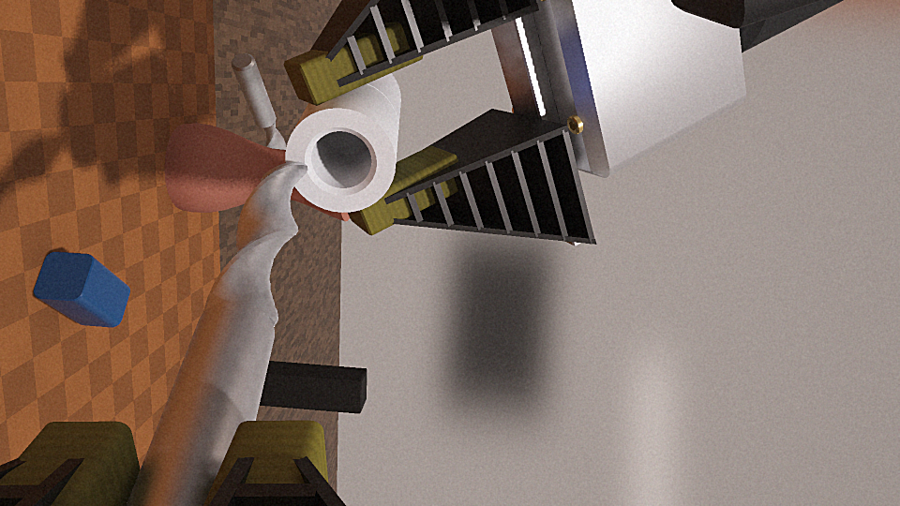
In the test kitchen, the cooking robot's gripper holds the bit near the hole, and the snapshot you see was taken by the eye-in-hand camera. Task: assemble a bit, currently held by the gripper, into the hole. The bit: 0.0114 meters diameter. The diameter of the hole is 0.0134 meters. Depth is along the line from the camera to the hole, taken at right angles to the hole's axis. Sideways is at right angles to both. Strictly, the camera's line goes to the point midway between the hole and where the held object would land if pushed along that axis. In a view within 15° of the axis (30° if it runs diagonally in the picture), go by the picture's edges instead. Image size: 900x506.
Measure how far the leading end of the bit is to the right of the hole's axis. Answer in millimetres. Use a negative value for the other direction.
-10

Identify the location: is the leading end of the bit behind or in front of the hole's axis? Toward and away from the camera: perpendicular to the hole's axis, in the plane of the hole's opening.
behind

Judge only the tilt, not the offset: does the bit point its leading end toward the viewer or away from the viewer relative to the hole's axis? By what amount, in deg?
toward, 3°

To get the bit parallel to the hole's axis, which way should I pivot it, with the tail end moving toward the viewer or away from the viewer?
toward

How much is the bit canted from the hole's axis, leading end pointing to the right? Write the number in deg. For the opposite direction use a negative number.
-4

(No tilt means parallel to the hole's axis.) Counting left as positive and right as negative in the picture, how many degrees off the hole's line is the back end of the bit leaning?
-4°

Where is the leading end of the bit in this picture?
[284, 174]

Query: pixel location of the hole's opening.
[340, 162]

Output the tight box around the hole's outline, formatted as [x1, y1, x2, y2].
[310, 133, 371, 190]

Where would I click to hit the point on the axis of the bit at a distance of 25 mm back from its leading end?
[267, 231]

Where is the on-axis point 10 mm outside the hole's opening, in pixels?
[336, 178]

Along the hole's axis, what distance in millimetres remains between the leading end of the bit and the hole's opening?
2 mm

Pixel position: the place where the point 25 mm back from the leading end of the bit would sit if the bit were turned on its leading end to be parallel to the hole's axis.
[260, 221]

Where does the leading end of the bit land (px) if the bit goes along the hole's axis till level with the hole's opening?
[285, 172]
